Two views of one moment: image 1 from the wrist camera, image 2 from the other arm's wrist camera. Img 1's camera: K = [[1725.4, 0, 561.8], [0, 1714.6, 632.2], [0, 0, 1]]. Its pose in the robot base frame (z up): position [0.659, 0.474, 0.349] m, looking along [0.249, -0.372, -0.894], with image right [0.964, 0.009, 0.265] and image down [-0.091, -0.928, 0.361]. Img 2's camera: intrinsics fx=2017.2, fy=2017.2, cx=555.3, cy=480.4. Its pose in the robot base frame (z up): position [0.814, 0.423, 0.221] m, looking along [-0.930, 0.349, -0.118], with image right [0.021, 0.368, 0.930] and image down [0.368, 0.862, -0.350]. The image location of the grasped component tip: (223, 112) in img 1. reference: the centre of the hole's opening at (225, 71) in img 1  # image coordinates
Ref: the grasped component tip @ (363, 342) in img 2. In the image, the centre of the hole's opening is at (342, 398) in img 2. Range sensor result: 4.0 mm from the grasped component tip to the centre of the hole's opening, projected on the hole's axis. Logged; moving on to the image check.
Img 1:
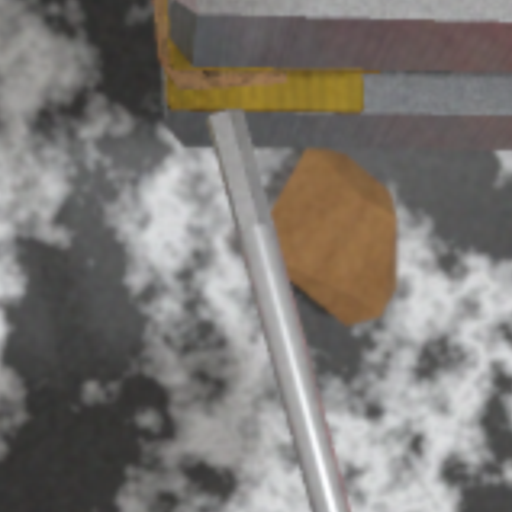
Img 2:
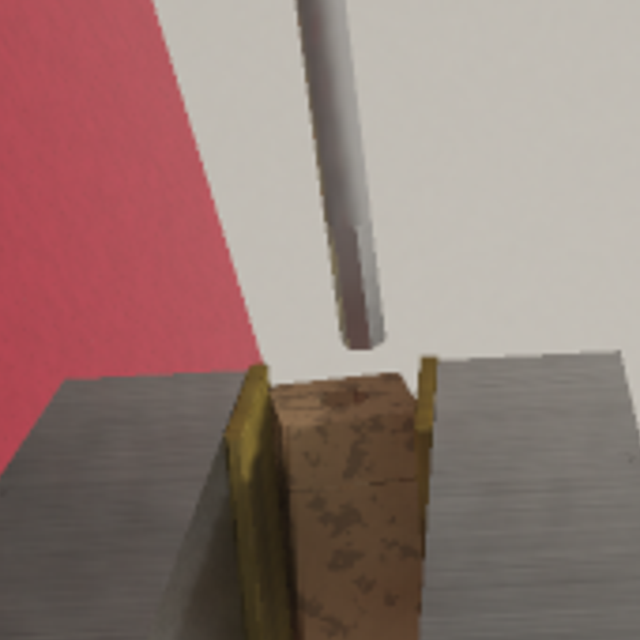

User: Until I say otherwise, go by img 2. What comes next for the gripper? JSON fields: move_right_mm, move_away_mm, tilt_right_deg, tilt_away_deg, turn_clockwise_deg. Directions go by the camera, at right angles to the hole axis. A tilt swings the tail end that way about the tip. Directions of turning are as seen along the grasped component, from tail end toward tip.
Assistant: {"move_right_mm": -1.8, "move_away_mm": -0.4, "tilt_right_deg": 3, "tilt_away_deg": 10, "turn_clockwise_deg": -20}
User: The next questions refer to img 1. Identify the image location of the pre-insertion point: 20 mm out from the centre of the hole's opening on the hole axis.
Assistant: (246, 303)
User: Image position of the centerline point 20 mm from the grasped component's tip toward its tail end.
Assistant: (285, 343)
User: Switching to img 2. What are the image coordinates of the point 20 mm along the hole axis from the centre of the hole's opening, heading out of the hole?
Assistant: (321, 129)
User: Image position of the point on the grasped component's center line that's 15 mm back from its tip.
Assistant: (339, 152)
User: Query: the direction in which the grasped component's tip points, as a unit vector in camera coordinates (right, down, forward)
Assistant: [0.06, 0.85, 0.53]
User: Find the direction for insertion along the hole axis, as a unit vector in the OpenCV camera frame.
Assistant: [0.03, 0.93, 0.37]
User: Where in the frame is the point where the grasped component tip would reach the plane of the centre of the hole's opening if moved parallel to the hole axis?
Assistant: (367, 394)
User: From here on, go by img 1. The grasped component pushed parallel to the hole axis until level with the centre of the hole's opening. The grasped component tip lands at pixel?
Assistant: (219, 65)
